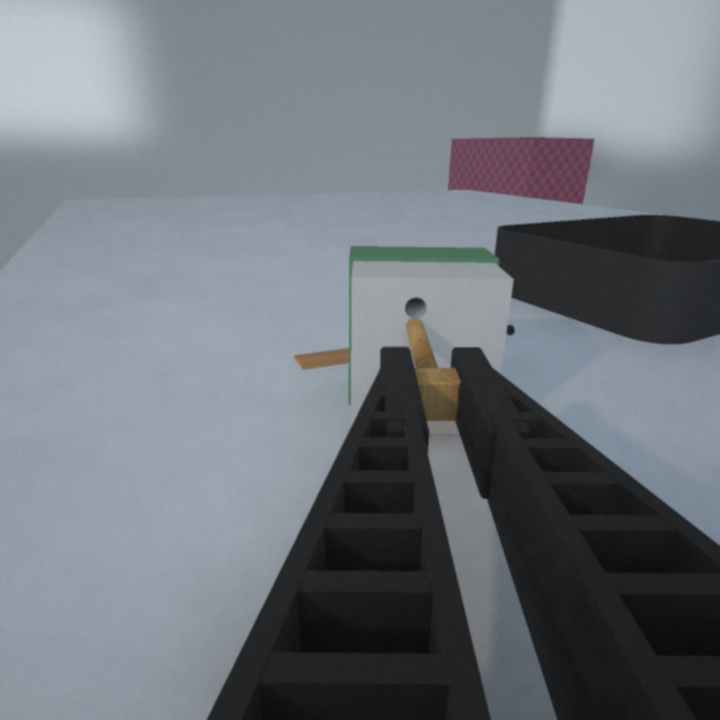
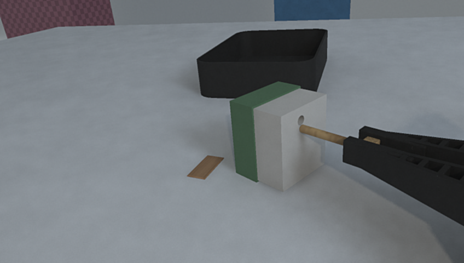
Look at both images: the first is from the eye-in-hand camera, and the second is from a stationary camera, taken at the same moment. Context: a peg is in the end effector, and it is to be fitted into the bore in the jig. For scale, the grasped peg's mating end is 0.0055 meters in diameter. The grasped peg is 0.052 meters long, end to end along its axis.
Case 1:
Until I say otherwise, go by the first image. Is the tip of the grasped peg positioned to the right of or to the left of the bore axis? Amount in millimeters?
left, 2 mm
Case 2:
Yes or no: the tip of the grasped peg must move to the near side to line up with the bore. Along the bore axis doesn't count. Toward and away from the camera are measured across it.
yes
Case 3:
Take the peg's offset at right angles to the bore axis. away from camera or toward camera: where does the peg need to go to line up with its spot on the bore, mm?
toward camera, 5 mm
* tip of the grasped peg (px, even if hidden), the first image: [414, 325]
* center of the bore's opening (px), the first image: [415, 308]
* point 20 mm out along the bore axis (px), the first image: [422, 329]
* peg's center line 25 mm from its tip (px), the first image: [423, 355]
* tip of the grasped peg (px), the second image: [301, 128]
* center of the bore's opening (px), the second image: [300, 120]
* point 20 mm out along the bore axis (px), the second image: [327, 127]
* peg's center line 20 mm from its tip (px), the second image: [326, 136]
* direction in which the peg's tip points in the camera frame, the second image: [-0.68, -0.25, 0.68]
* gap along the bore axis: 0 mm
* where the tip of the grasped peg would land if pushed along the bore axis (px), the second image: [300, 128]
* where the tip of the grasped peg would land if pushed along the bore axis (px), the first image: [414, 324]
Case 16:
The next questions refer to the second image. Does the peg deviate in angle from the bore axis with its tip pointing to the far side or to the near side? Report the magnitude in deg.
0°
